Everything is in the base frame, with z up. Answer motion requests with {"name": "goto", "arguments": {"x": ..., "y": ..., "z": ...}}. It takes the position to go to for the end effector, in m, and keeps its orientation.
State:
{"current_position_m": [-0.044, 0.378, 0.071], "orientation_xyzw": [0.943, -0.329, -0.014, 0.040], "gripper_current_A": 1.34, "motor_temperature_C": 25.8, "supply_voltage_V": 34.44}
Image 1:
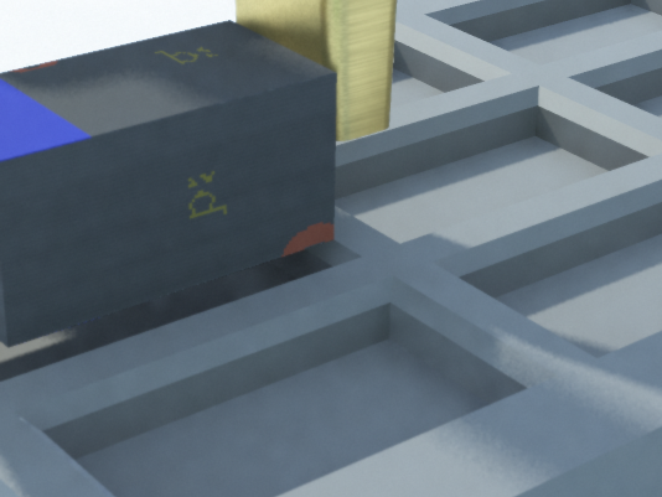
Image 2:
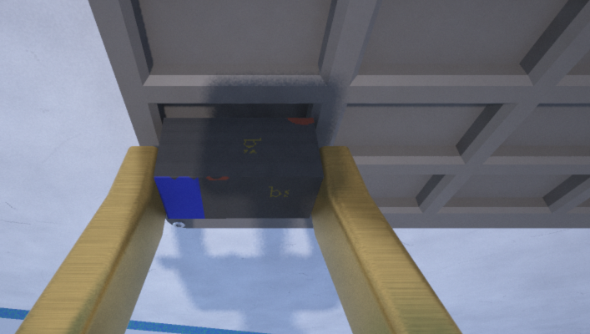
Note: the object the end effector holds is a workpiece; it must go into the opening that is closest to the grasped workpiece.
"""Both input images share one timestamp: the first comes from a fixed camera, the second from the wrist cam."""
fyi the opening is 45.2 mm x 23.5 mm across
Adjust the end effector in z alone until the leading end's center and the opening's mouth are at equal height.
{"name": "goto", "arguments": {"x": -0.044, "y": 0.378, "z": 0.069}}
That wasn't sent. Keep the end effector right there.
{"name": "goto", "arguments": {"x": -0.044, "y": 0.378, "z": 0.071}}
